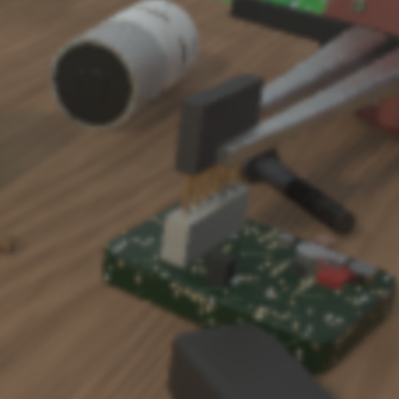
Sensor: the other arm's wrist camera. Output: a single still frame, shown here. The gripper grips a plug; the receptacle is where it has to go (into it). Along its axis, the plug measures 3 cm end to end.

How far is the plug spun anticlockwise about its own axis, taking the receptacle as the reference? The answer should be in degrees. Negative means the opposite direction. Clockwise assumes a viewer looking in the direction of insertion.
0
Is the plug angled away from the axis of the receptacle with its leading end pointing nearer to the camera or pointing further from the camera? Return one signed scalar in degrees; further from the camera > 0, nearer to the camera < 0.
-1
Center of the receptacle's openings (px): (209, 201)
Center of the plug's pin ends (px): (210, 196)
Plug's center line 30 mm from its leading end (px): (224, 89)
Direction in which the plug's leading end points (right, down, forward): [-0.06, 0.95, 0.32]
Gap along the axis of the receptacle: 1.5 mm
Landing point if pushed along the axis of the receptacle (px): (210, 202)
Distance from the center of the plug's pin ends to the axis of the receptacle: 0.2 mm
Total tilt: 1°
